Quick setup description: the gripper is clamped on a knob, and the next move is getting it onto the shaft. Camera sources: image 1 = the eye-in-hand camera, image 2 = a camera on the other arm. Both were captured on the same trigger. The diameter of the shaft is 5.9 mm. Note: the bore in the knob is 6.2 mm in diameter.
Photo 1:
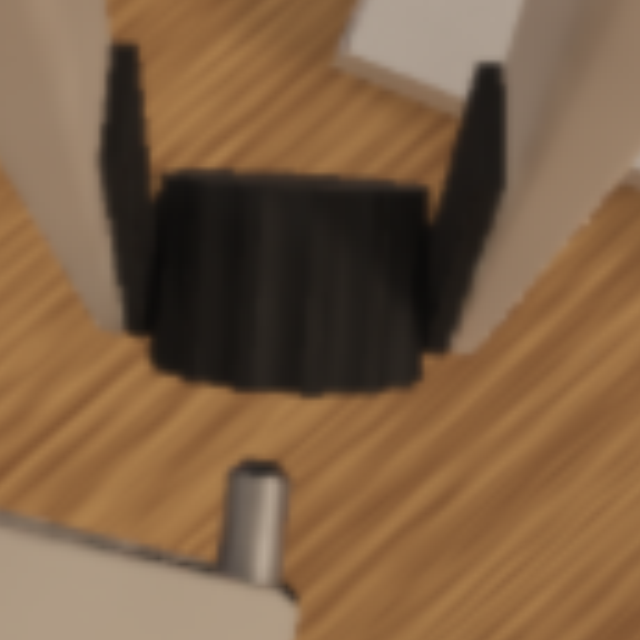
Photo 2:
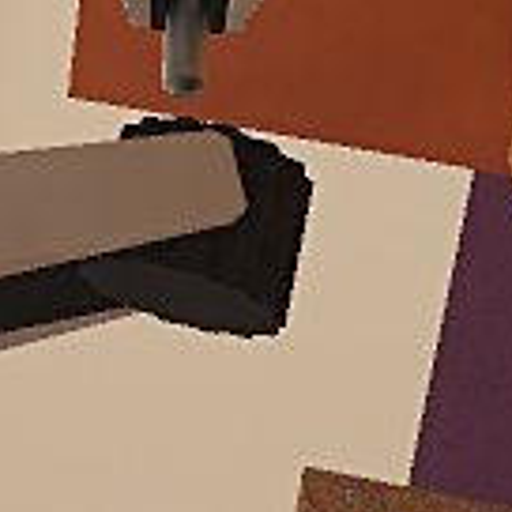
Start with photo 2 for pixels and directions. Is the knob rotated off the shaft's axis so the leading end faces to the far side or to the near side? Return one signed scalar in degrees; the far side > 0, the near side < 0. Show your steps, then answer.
Leading end at [214, 161]
10 mm back along its center line: [195, 237]
If it were straight, that would be at [211, 241]
The difference has a component of 1.3 px to the near side
At about 1.94 px/mm, that's 1.3 / 1.94 = 0.7 mm
Its back end leans asin(0.7 / 10) = 4° that way, so its leading end points to the far side
Final answer: 4
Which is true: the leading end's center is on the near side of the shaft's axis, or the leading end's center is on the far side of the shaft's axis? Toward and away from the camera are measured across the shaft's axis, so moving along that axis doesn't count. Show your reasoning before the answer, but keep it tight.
Photo 2: leading end at [214, 161], shaft at [183, 94]
Photo 1: leading end at [284, 370], shaft at [260, 459]
Let g be the gap along the axis, d the offset away from photo 2's camera, and s the offset to the right in photo 2
s ≈ 4.4 mm
In photo 2 it looks 8.1 mm out along the axis: 0.94 g + 0.34 d - 0.01 s = 8.1
In photo 1 it looks 1.3 mm across the axis (right is positive): 1.0 d - 0.07 s = 1.3
Solving: g = 8.1 mm, d = 1.6 mm
Final answer: Far side
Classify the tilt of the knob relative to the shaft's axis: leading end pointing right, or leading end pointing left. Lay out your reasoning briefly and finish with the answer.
Leading end at [214, 161]
10 mm back along its center line: [195, 237]
If it were straight, that would be at [211, 241]
The difference has a component of 16.5 px left
At about 8.15 px/mm, that's 16.5 / 8.15 = 2.0 mm
Its back end leans asin(2.0 / 10) = 12° that way, so its leading end points right
Final answer: Right
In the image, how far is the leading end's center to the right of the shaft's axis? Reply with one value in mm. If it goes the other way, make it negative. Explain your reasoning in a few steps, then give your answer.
Leading end at [214, 161], shaft at [183, 94]
Gap along the axis ≈ 8.1 mm
Pushed straight on, it lands at [217, 100]
Its miss has a component of 34.0 px right
Scale that way ≈ 7.66 px/mm
Offset = 34.0 / 7.66 = 4.4 mm
Final answer: 4.4
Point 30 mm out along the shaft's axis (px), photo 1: [296, 126]
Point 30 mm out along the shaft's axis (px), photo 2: [169, 341]
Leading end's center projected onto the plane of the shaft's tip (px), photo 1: [275, 460]
